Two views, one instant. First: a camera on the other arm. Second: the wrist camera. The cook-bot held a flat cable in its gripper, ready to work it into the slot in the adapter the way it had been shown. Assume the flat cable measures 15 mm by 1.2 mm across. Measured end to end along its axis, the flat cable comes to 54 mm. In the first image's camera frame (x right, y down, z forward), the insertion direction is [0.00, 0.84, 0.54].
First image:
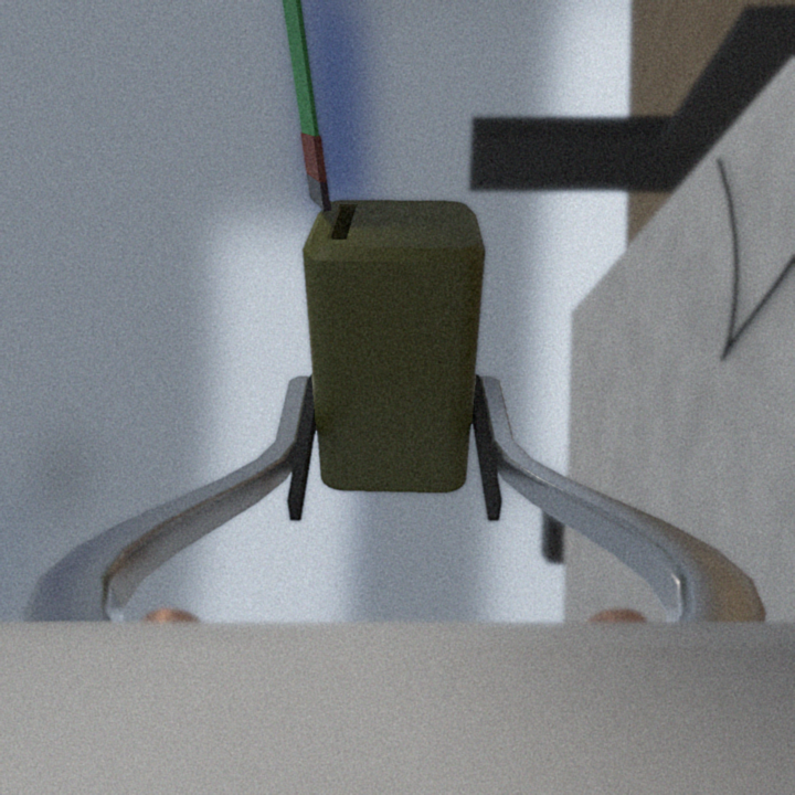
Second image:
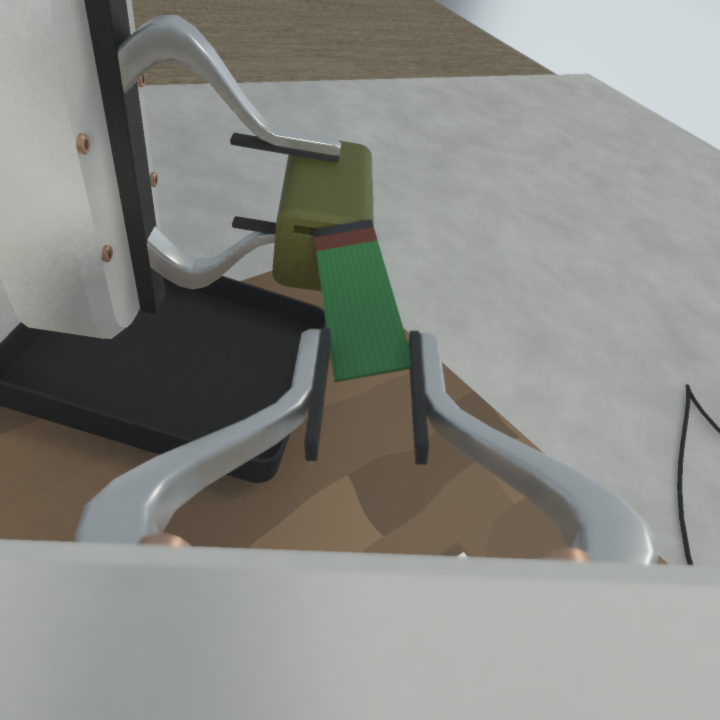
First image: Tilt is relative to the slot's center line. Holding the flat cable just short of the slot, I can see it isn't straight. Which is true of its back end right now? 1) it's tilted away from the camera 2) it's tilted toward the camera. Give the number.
1

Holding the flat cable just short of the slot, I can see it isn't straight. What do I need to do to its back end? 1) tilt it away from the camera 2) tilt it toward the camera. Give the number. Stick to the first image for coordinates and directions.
2

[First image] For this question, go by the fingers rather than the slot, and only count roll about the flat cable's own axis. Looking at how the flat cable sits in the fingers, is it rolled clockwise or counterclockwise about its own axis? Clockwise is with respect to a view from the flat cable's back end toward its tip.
Counterclockwise

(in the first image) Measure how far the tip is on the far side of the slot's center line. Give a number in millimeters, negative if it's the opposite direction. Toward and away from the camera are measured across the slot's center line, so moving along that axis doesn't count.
4.6

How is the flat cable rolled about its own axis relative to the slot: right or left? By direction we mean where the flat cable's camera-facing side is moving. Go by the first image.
Right

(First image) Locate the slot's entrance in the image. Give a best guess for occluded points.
x=343, y=220

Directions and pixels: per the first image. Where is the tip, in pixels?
x=320, y=204

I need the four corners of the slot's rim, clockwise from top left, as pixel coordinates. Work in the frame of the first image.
x=341, y=204, x=355, y=205, x=346, y=238, x=329, y=238

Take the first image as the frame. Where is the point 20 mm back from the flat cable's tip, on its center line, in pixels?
x=299, y=56

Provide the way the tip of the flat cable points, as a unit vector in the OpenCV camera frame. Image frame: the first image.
[0.09, 0.89, 0.44]

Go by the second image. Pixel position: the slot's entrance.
x=324, y=234

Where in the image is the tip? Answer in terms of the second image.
x=342, y=226

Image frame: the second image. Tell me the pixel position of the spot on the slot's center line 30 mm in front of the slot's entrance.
x=318, y=312

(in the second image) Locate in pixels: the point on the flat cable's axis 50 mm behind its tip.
x=371, y=358

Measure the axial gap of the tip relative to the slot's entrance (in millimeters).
1.2 mm

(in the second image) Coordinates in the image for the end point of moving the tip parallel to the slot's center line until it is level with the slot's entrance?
x=342, y=223

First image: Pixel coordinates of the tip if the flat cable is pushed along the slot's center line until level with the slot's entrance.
x=320, y=212
